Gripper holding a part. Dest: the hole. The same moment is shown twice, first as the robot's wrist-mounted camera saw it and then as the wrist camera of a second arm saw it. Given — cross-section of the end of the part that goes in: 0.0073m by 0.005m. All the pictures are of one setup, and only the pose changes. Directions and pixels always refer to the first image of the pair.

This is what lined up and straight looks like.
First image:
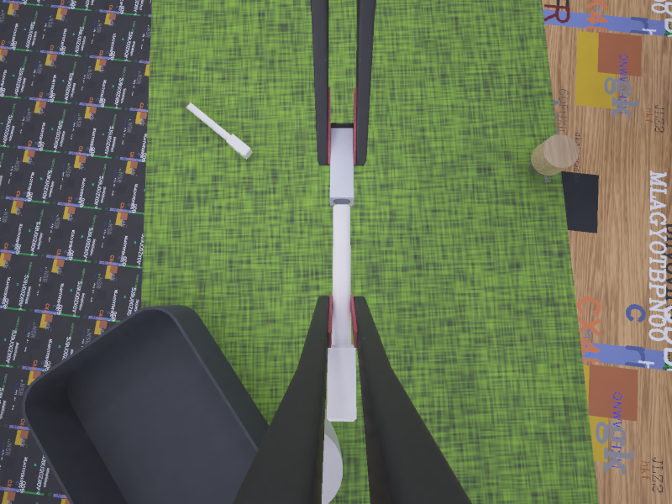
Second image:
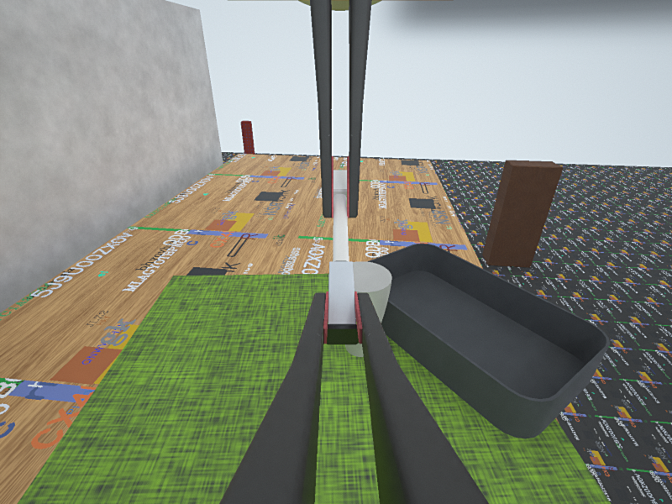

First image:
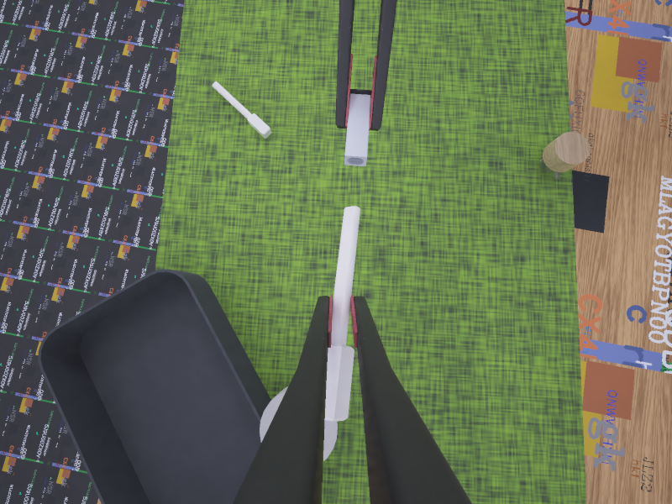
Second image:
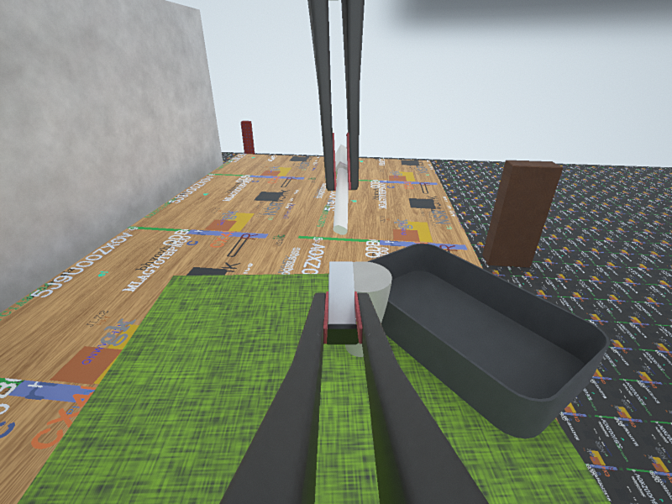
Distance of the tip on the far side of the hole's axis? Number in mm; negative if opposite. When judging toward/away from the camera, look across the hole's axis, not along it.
-2.2
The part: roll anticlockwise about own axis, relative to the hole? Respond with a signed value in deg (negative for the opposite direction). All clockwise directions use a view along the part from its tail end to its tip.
29
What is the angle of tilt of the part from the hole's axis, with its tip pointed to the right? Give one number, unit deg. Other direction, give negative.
2
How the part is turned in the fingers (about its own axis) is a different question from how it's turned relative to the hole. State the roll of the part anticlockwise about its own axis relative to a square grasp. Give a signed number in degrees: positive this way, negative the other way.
29
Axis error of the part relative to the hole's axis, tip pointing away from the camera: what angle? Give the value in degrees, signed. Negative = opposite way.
2

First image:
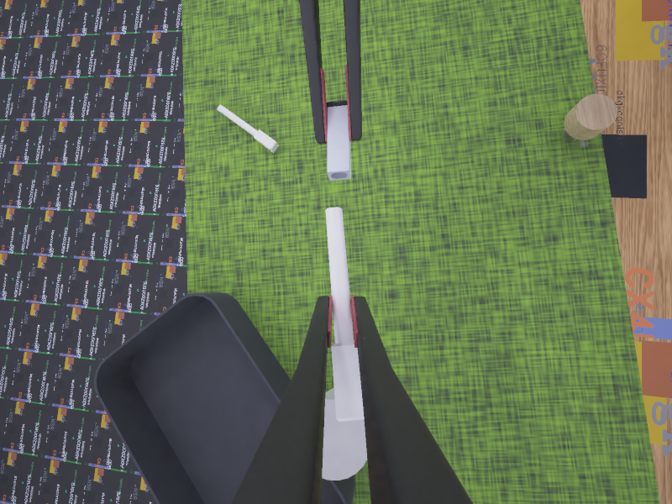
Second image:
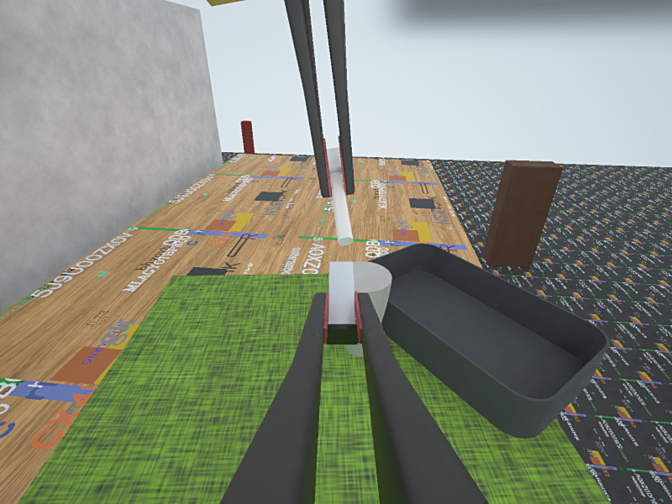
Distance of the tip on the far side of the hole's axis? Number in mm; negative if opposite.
-1.0
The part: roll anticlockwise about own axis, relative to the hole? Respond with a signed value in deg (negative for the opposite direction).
-8
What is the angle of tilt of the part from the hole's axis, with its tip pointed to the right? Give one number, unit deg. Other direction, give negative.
-4
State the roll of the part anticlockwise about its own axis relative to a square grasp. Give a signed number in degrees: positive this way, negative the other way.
0
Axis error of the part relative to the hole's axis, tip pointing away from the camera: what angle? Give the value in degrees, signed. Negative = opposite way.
5

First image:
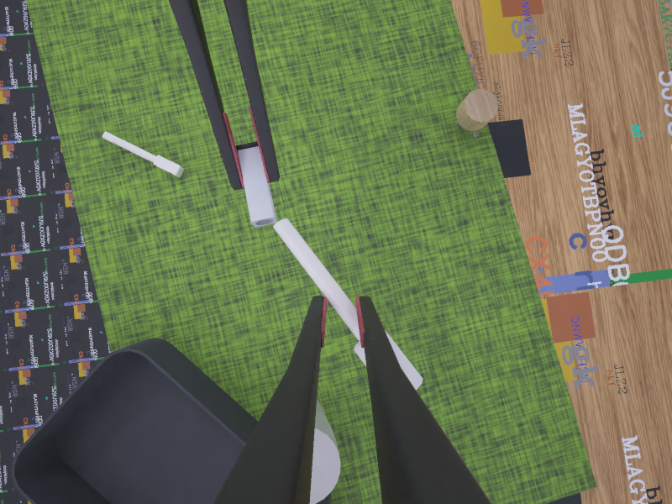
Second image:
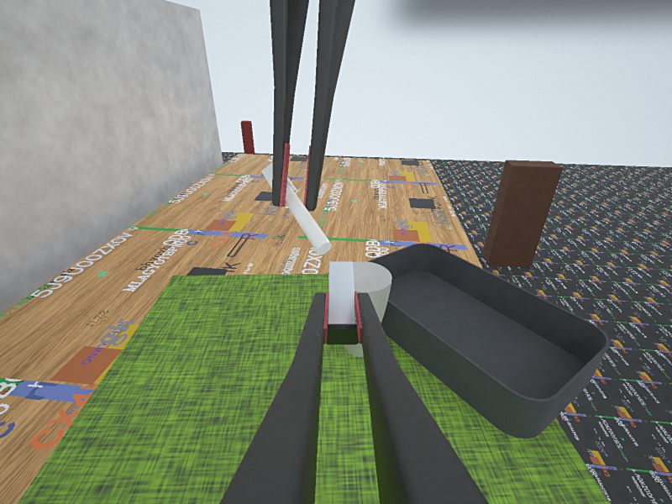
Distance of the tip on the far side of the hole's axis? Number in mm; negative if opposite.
-8.0
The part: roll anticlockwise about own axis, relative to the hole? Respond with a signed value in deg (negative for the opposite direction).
-30
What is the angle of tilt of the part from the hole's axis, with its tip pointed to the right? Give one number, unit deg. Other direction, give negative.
-24
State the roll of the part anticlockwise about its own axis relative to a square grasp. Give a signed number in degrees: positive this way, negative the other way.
-31
